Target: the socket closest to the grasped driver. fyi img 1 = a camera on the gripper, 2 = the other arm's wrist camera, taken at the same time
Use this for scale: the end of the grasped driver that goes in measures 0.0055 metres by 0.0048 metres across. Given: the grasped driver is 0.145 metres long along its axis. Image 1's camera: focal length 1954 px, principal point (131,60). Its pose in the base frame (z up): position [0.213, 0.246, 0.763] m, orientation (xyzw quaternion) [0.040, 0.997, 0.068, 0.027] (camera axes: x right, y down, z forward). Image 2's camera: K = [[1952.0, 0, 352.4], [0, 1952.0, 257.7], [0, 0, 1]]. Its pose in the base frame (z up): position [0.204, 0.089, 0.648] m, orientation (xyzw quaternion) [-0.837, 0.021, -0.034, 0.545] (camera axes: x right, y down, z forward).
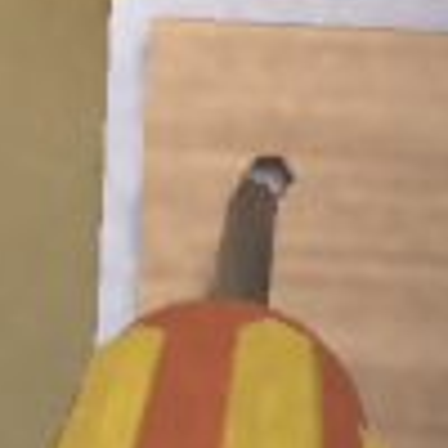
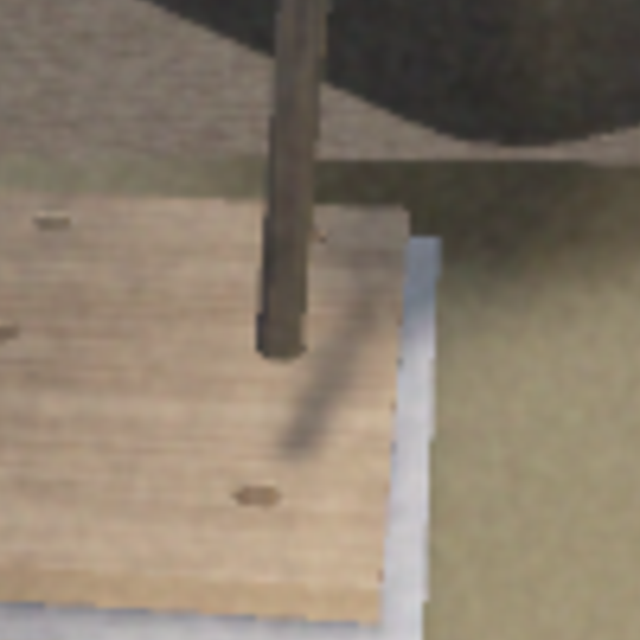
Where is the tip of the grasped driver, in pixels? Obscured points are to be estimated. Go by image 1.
(253,200)
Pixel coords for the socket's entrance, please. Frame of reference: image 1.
(268,178)
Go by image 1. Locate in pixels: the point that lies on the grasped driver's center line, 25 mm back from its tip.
(245,252)
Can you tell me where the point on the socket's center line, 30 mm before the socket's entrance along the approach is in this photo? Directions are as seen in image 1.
(274,233)
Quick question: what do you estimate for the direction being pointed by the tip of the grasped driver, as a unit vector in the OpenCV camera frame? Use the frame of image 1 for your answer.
[0.09, -0.14, 0.99]
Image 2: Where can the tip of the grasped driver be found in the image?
(278,354)
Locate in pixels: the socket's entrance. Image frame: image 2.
(258,493)
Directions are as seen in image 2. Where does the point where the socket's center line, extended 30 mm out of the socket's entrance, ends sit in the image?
(262,268)
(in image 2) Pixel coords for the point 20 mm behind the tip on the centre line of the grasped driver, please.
(289,195)
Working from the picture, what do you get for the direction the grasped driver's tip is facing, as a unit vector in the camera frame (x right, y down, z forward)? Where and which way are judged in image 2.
[-0.08, 0.91, 0.40]
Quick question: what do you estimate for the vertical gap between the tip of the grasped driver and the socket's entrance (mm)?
19.7 mm
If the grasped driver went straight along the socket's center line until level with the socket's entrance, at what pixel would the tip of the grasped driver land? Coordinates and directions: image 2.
(275,500)
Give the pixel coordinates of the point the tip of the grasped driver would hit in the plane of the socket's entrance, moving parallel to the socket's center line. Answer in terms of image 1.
(251,167)
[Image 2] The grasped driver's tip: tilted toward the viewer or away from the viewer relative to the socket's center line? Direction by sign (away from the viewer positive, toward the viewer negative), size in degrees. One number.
0.1
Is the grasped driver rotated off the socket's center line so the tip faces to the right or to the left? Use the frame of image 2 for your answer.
Left
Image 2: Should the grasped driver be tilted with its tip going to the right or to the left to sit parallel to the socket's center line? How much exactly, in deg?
Right, 2.4 degrees
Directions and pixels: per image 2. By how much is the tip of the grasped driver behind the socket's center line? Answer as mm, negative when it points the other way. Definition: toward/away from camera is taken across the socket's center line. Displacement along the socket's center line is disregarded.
-1.5
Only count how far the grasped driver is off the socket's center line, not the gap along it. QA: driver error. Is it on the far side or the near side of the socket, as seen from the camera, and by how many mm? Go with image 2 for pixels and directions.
Near side, 1.5 mm
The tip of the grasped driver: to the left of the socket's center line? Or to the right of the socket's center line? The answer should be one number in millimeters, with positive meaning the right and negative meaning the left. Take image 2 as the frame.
2.1
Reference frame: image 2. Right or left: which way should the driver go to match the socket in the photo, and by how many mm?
Left, 2.1 mm
